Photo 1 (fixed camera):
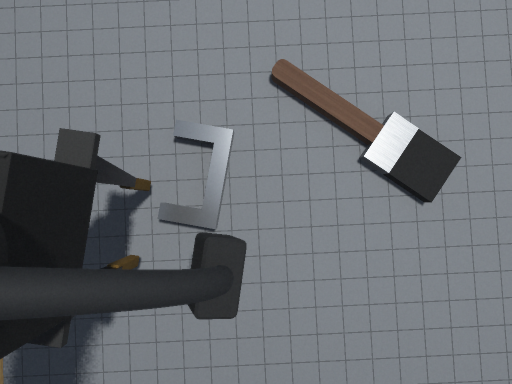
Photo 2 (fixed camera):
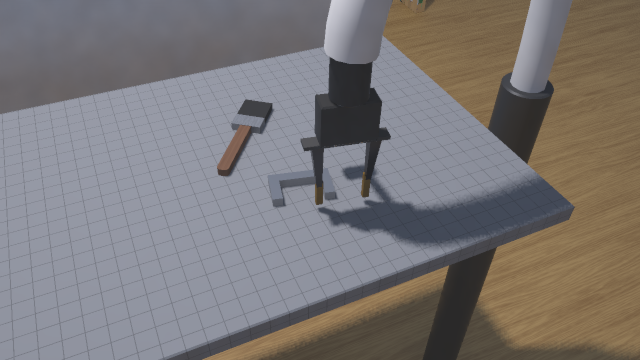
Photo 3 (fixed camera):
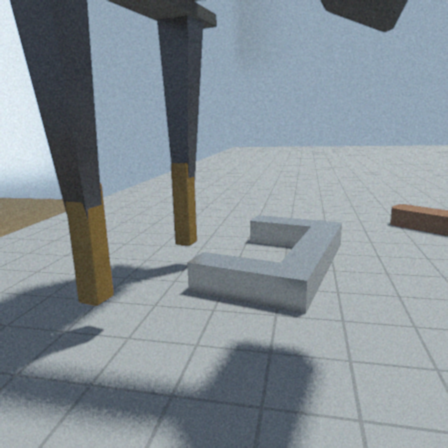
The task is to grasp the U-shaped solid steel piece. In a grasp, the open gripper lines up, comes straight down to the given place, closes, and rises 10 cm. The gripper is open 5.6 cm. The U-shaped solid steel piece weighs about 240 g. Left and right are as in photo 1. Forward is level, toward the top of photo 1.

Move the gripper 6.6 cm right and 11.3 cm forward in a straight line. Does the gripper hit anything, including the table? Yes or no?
Yes
